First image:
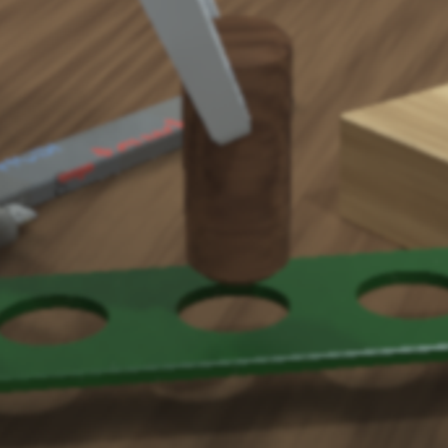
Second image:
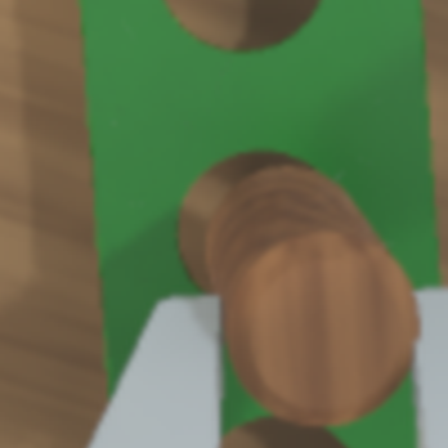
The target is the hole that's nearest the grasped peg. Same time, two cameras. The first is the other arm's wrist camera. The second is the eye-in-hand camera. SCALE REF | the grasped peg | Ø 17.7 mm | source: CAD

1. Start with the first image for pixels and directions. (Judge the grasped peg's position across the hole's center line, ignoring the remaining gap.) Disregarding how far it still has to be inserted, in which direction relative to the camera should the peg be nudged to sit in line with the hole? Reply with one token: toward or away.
away
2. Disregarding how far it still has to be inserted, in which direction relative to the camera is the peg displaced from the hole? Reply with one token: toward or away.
toward
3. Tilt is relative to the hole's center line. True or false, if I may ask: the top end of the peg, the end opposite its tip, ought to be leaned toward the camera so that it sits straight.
False
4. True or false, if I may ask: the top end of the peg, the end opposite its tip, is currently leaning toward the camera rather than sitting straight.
True
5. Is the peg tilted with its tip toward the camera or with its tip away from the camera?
It's tilted 6° with its tip away from the camera.
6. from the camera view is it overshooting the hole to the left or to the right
to the right
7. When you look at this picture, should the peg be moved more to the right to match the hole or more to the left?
left
